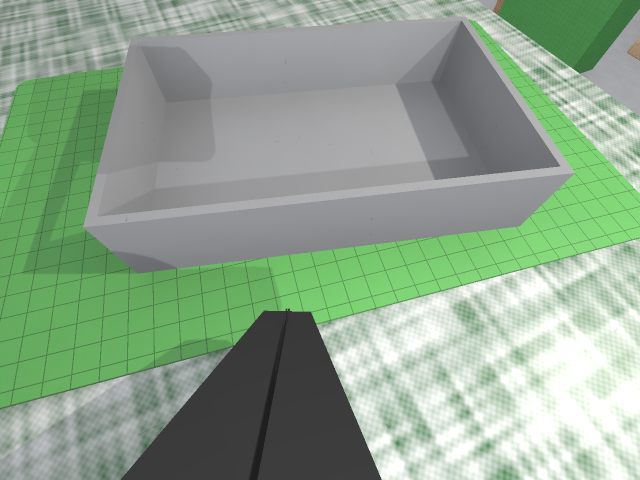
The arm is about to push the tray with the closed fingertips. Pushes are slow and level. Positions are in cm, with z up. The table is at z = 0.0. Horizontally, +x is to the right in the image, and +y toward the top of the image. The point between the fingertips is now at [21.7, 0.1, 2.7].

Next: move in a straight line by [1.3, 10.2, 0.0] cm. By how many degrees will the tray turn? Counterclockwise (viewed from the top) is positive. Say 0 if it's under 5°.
0

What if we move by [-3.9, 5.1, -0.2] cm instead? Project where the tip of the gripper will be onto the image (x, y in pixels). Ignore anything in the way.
[203, 205]

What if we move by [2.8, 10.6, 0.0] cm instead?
[353, 115]
